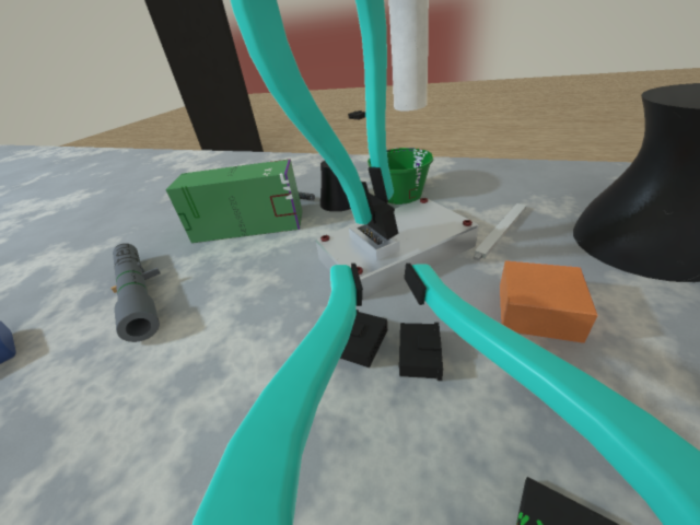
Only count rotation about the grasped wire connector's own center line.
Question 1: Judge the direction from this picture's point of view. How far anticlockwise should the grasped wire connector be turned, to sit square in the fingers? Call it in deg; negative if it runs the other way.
25

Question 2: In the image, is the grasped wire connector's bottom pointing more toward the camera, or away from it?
Away

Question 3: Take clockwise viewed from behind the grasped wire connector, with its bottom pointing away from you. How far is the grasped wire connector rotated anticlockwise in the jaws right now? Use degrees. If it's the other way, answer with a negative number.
-25

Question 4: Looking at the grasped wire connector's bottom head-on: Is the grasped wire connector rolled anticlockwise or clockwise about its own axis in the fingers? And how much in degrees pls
Anticlockwise, 25 deg
